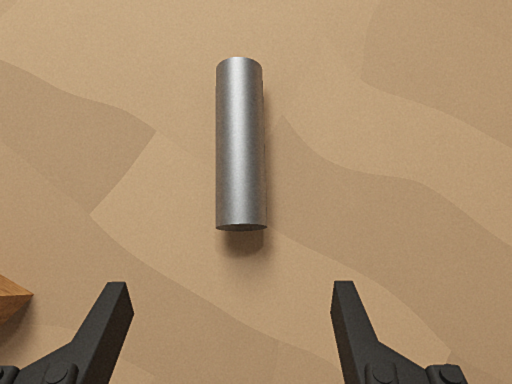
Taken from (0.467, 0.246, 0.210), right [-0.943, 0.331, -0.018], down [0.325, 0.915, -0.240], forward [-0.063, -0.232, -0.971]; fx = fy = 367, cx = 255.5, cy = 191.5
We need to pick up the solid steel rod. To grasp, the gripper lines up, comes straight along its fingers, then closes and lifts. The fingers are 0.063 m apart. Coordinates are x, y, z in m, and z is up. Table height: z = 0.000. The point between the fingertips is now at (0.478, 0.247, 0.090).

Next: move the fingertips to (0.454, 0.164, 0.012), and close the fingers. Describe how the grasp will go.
It's held firmly, and lifts cleanly.

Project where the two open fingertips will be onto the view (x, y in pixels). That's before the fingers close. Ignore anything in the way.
(182, 137) and (291, 136)

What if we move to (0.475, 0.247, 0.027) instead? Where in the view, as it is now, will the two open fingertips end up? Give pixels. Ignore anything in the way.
(182, 290) and (313, 290)

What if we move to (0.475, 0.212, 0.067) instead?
(137, 206) and (295, 205)
